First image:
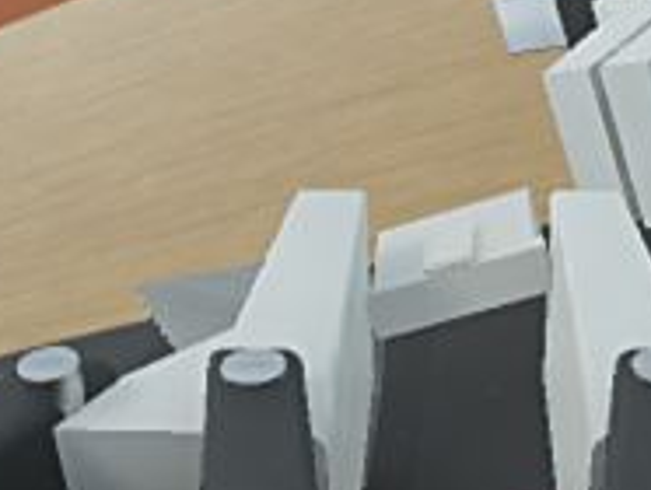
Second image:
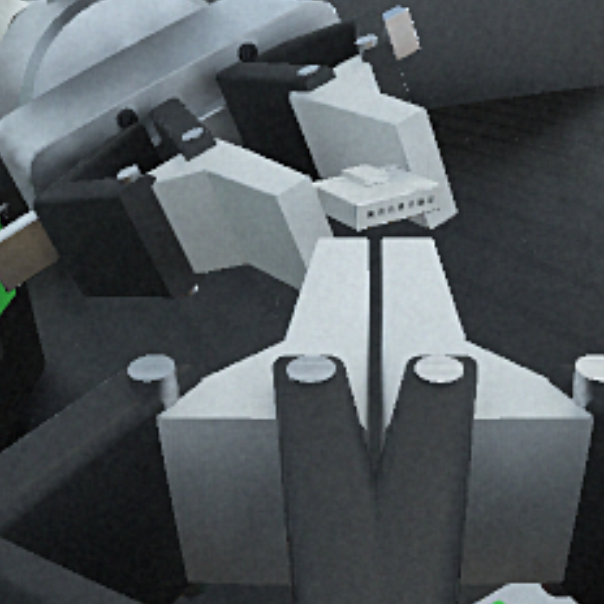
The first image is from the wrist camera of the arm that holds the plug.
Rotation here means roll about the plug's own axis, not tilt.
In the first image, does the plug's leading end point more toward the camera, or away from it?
away

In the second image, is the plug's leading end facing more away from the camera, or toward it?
toward

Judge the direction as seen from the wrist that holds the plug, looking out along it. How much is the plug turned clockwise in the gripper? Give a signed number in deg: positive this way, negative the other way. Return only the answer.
-18.2
